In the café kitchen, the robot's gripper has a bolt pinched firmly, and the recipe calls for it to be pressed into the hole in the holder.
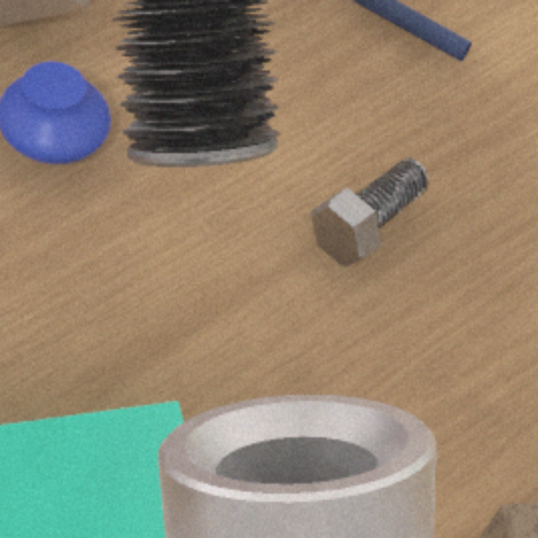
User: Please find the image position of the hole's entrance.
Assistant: (295, 439)
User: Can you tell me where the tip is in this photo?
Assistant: (202, 154)
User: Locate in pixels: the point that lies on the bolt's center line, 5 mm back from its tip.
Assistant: (197, 68)
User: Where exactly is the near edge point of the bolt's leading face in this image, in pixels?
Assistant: (201, 167)
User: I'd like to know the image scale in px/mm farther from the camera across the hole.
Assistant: 5.4
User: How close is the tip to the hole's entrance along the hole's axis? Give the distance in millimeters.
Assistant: 18.5 mm
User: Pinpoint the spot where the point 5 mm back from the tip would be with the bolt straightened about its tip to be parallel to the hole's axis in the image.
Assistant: (197, 68)
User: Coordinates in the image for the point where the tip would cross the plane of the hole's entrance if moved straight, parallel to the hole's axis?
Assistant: (221, 429)
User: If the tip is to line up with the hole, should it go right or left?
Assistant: Right
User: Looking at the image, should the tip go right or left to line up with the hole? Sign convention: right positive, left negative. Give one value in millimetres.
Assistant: 5.1
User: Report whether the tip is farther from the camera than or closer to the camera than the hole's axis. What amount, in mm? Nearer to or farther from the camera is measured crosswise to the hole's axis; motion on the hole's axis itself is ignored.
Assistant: 2.7 mm farther
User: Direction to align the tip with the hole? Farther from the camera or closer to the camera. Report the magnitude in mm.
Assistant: 2.7 mm closer
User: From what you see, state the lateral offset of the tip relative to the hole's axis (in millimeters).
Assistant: 5.8
